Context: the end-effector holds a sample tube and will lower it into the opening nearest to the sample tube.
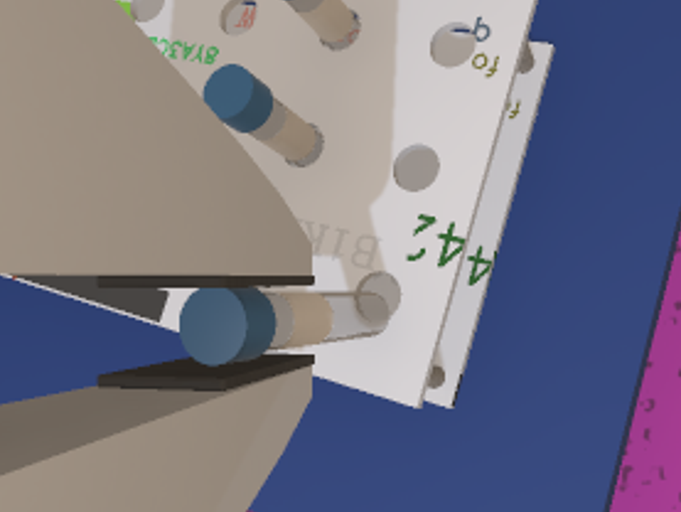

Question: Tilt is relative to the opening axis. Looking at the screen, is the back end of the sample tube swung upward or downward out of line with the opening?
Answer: downward
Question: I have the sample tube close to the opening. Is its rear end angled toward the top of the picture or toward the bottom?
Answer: Bottom
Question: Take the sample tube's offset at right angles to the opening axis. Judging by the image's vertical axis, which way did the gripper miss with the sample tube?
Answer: Down
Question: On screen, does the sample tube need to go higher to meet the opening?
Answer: Yes
